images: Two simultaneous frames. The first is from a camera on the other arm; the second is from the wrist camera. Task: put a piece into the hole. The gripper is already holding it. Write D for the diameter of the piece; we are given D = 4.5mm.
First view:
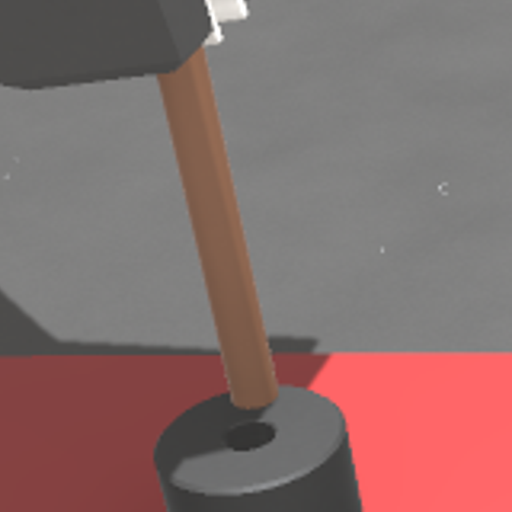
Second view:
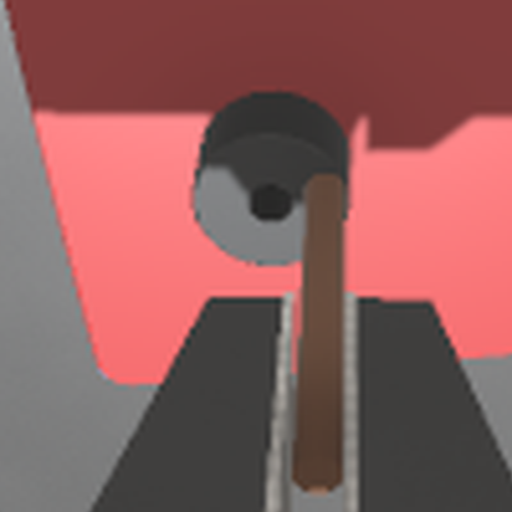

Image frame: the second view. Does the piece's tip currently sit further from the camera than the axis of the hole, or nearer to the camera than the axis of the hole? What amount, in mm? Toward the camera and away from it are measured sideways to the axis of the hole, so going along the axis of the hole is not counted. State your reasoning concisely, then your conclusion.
The second view: tip at (325, 190), hole at (270, 204)
The first view: tip at (255, 395), hole at (249, 434)
Let g be the gap along the axis, d the offset away from the second view's camera, and s the offset to the right in the second view
s ≈ 6.1 mm
In the second view it looks -2.1 mm out along the axis: 0.55 g + 0.84 d - 0.03 s = -2.1
In the first view it looks 3.5 mm out along the axis: 0.85 g - 0.29 d + 0.44 s = 3.5
Solving: g = 0.1 mm, d = -2.4 mm
Answer: 2.4 mm nearer

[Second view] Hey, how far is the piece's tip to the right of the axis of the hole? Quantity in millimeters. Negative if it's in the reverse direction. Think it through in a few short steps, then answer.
Tip at (325, 190), hole at (270, 204)
Gap along the axis ≈ 0.2 mm
Pushed straight in, it lands at (325, 189)
Its miss has a component of 54.3 px to the right
Scale that way ≈ 8.84 px/mm
Offset = 54.3 / 8.84 = 6.1 mm
Answer: +6.1

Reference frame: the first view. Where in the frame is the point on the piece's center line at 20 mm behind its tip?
(213, 208)

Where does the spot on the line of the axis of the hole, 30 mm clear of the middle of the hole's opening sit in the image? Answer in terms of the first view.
(181, 139)

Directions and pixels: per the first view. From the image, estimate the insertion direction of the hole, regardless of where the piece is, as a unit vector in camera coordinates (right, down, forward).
[0.10, 0.82, 0.57]

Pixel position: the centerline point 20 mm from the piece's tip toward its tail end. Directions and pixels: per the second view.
(322, 296)

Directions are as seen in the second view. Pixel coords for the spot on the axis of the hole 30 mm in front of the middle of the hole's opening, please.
(255, 373)

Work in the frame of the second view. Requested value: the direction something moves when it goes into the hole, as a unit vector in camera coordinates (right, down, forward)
[0.03, -0.42, 0.91]

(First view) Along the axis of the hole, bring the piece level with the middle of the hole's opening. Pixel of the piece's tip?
(255, 397)
